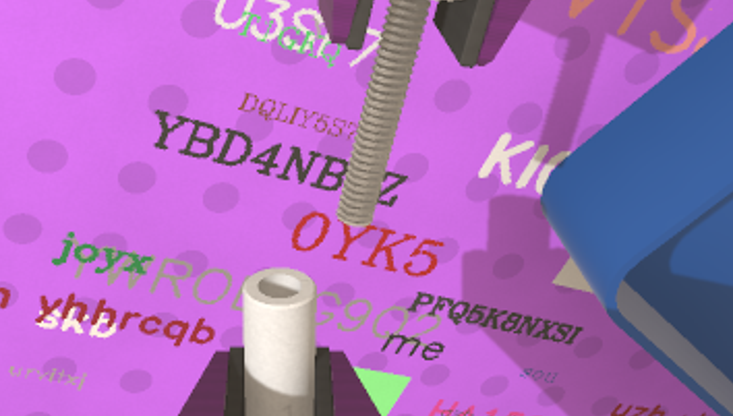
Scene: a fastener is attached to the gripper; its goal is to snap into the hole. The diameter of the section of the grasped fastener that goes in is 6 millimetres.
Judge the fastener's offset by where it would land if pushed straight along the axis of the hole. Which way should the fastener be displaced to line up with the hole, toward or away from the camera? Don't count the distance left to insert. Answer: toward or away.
toward
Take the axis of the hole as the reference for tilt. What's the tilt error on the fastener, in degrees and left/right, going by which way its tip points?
10.7° left
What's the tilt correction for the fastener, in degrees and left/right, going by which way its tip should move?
10.7° right
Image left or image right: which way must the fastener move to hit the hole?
Image left
